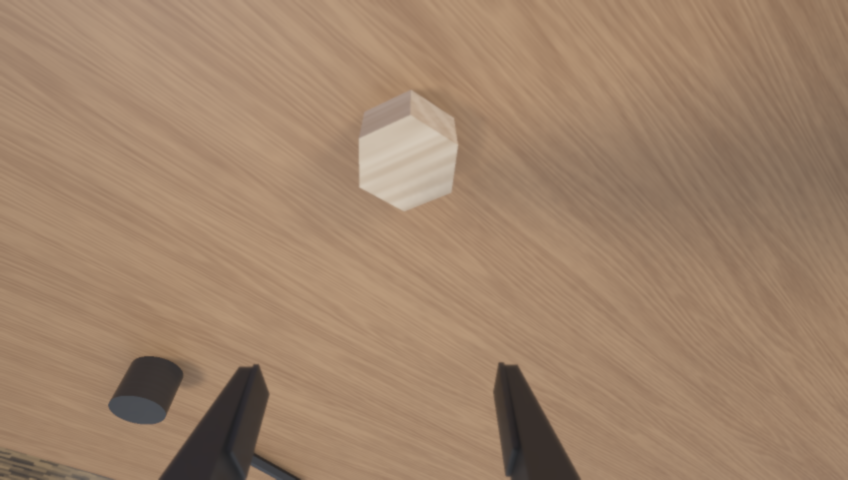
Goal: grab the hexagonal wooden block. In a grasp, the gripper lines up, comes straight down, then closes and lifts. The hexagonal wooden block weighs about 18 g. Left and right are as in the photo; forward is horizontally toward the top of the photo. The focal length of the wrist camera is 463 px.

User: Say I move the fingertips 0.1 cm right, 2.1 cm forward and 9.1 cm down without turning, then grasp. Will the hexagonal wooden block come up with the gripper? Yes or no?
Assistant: Yes

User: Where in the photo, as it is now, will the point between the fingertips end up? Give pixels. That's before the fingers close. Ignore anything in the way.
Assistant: (392, 151)

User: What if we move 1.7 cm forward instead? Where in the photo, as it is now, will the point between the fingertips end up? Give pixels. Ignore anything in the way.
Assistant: (376, 338)

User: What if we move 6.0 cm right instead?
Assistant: (596, 375)

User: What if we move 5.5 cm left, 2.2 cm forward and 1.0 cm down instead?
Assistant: (168, 299)
